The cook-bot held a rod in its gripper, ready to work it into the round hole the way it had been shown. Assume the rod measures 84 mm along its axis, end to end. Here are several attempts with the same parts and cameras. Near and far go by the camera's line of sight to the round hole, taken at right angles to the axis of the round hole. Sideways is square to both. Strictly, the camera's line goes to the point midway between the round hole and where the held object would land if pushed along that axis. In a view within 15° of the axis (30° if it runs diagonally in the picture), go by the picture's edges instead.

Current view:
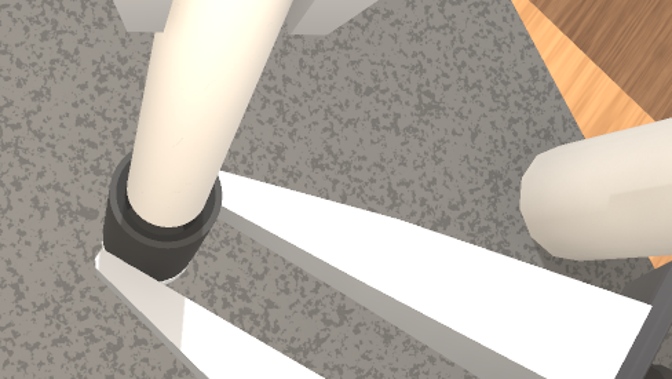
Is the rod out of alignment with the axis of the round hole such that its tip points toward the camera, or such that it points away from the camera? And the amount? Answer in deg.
toward, 4.3°
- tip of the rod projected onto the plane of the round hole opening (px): (165, 193)

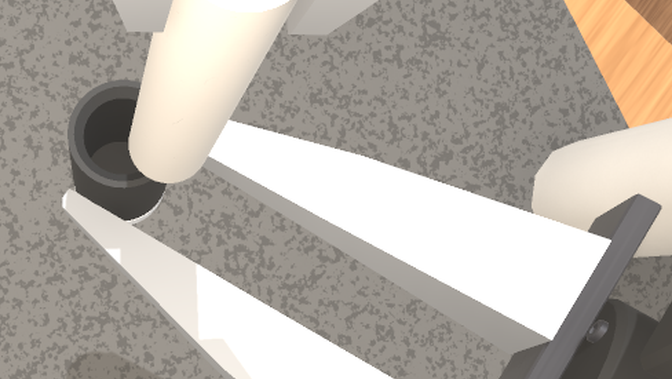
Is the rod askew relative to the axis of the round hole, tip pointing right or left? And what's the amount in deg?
left, 2.3°
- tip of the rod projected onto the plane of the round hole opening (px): (167, 147)

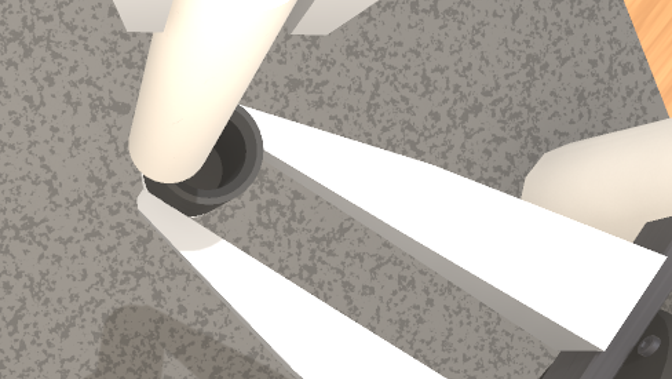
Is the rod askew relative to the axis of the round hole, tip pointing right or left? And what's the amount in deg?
left, 0.7°
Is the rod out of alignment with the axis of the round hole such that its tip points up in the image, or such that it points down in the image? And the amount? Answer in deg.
down, 7.8°
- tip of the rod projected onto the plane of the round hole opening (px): (164, 151)

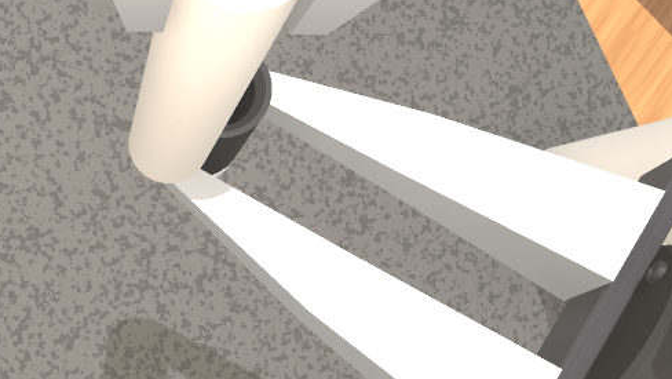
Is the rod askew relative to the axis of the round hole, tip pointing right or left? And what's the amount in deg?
0.0°
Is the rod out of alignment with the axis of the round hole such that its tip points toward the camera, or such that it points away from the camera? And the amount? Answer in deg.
0.0°
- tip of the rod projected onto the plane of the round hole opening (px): (161, 161)

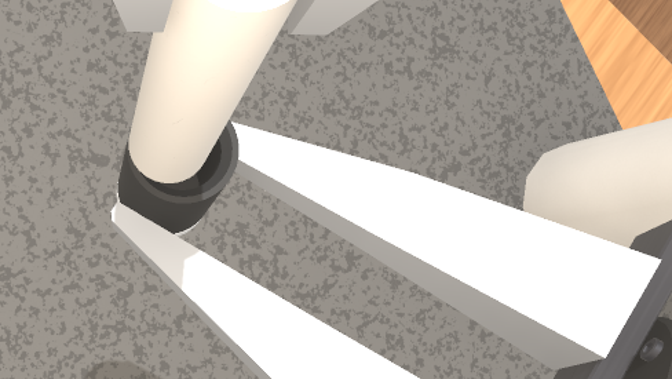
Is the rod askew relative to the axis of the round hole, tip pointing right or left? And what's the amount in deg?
0.0°
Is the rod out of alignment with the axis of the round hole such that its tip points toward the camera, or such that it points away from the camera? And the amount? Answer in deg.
0.0°
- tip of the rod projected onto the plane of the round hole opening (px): (167, 147)

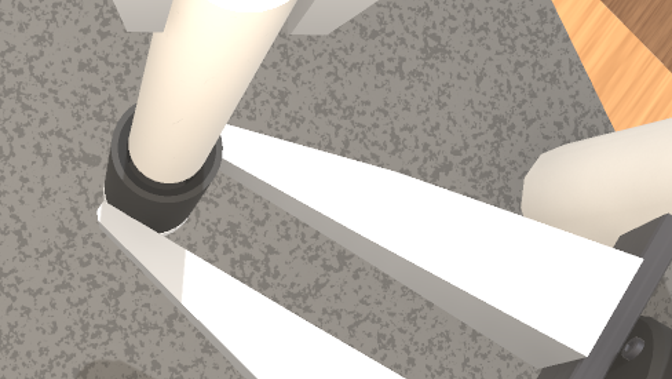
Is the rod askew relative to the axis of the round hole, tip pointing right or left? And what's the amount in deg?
0.0°
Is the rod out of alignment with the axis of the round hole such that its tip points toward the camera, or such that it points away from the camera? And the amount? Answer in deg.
0.0°
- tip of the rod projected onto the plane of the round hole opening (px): (167, 148)

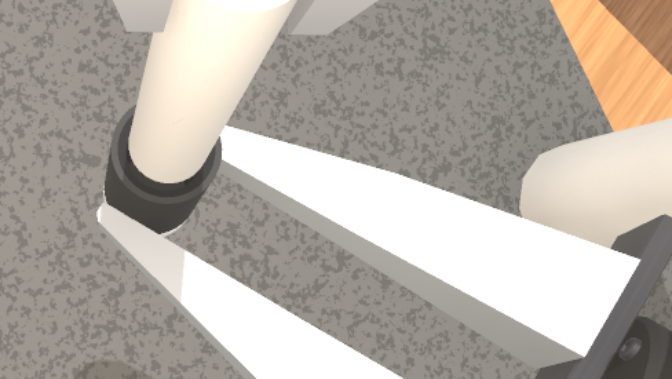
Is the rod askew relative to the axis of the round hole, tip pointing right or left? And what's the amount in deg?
0.0°
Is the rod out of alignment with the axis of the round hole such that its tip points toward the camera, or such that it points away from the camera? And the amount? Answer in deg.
0.0°
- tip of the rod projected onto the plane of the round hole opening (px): (166, 149)

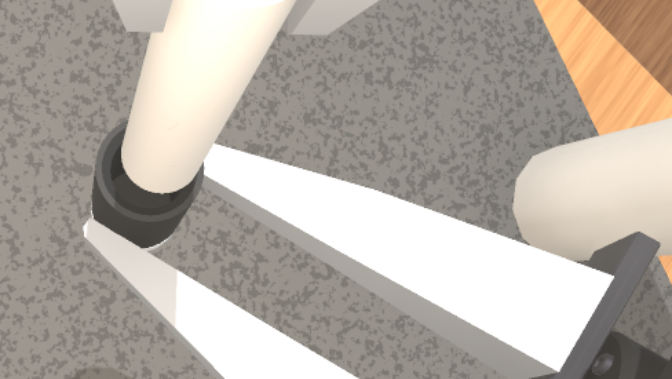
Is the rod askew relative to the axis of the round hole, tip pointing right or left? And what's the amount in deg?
left, 0.5°
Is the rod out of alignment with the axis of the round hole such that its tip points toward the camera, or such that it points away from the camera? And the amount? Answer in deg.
toward, 2.5°
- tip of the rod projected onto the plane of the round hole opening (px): (157, 165)
